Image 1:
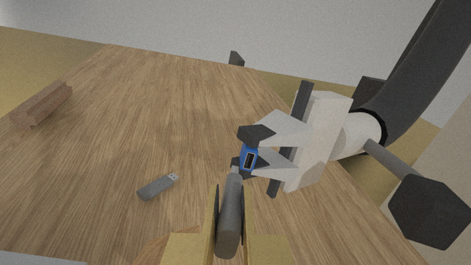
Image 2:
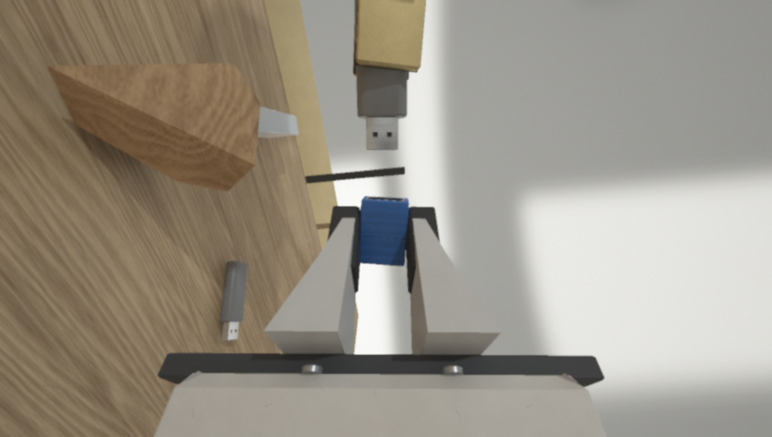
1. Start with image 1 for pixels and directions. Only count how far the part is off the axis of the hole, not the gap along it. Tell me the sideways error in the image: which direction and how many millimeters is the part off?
Left, 10.9 mm
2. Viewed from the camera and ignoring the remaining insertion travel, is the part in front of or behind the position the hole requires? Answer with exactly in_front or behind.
in_front
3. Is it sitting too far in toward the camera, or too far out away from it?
Too far in toward the camera
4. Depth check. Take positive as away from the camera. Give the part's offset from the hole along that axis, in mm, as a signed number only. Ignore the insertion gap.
-0.7
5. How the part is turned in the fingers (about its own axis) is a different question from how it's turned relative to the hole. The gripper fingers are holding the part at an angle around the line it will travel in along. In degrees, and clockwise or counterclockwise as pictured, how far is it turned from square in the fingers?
12 degrees, clockwise
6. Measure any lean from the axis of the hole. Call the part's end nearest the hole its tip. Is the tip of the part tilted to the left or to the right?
The tip is tilted to the right.
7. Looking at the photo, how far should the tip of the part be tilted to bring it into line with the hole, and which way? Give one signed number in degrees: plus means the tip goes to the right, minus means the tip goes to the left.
-2°
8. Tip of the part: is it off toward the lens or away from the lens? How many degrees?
Toward the lens, 3°
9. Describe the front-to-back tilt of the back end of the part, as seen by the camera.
Leaning away from the camera
